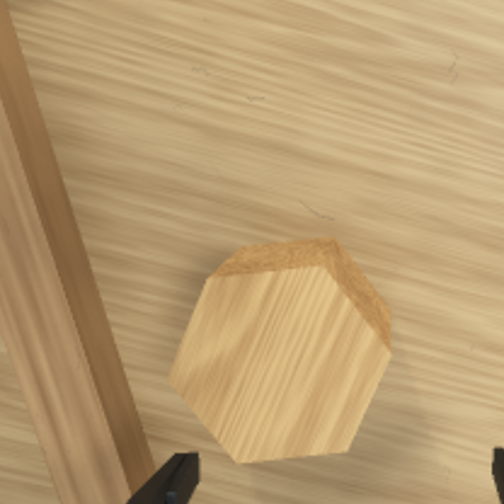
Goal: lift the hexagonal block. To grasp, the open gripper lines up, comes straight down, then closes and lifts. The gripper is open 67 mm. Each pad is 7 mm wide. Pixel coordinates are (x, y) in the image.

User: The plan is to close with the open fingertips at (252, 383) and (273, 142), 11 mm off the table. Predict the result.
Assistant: A finger hits the hexagonal block on the way in.
